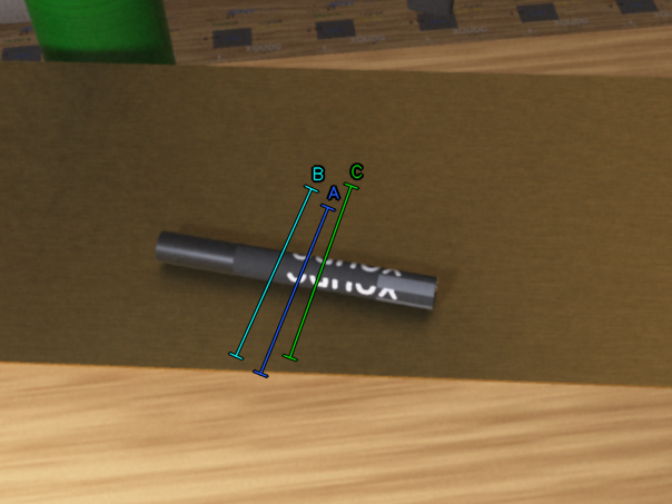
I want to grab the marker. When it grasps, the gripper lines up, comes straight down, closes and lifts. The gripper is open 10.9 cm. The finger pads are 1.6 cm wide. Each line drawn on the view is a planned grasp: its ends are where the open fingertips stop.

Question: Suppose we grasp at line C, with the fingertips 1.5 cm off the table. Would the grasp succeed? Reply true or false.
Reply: false
